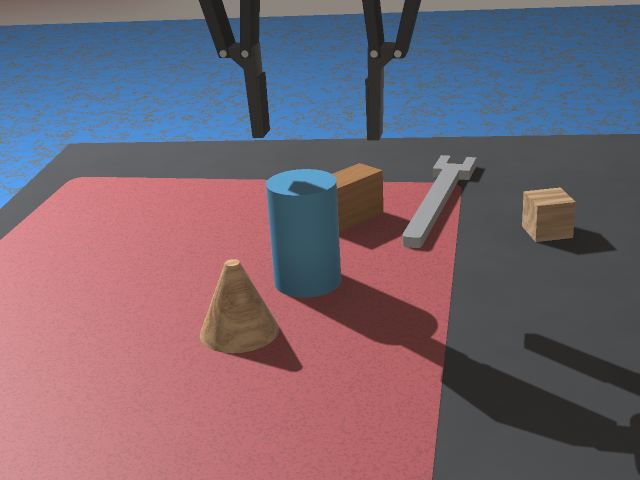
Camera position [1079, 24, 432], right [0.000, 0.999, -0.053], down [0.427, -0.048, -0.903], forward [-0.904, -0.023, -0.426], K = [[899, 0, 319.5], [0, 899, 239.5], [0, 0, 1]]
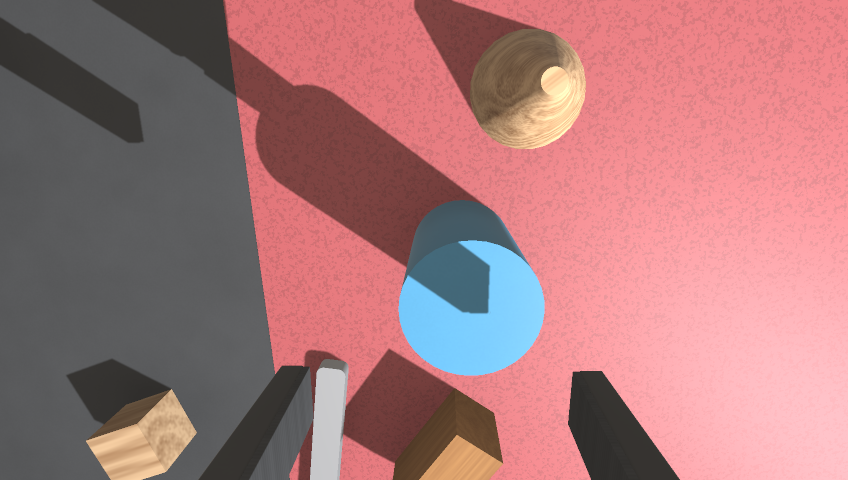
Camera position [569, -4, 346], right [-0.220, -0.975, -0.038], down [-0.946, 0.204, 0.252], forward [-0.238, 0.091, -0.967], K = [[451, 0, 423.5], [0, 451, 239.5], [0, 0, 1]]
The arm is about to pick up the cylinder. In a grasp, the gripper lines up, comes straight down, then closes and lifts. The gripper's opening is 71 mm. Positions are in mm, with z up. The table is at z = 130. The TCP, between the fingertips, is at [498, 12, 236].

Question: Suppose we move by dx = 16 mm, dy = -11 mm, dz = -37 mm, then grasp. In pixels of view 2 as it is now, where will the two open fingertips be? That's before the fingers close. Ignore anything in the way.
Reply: [357, 285] and [564, 287]

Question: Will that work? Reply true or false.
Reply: true

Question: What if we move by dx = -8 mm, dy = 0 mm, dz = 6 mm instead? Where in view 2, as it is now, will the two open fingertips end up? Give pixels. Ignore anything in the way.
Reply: [315, 431] and [580, 437]
